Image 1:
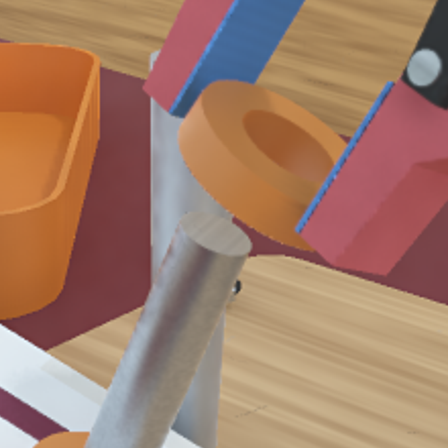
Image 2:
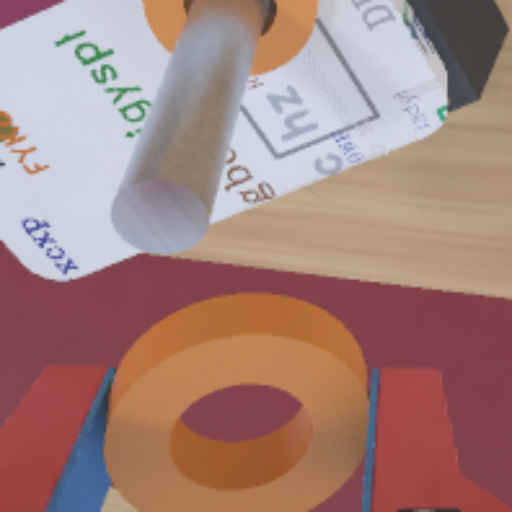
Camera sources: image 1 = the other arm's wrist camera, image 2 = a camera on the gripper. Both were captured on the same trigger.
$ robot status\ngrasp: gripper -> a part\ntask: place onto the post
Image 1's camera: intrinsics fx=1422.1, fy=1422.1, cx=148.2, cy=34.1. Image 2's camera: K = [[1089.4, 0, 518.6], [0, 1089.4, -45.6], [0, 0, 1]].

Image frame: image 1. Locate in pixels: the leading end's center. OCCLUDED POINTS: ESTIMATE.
(263, 181)

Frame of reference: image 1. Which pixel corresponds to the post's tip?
(215, 233)

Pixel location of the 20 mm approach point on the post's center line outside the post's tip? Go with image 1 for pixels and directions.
(263, 124)

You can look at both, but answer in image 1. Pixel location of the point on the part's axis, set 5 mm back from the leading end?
(282, 155)

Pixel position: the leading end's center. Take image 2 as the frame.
(241, 391)

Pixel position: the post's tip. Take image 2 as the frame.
(159, 217)

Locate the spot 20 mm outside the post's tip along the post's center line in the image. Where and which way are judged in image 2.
(118, 342)

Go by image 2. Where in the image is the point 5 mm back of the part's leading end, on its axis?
(241, 424)

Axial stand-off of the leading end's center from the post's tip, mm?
18.2 mm

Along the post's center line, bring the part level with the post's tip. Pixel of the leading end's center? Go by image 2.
(263, 277)

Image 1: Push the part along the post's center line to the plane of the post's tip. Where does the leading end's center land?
(217, 286)

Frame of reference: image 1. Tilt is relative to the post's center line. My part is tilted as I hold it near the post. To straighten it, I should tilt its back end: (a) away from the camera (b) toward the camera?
a

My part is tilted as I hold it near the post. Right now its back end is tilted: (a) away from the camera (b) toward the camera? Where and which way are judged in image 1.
b

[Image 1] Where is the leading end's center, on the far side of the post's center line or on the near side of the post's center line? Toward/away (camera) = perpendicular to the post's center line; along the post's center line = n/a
Near side

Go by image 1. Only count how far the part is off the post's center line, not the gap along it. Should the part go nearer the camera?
No

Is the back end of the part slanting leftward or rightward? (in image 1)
It slants rightward.

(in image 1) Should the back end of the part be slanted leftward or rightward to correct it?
It should be slanted leftward.

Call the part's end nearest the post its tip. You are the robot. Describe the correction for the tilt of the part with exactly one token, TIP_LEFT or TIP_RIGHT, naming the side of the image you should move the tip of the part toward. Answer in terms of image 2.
TIP_RIGHT

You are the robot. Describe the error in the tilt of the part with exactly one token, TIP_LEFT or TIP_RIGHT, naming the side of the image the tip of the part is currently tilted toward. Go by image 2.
TIP_LEFT
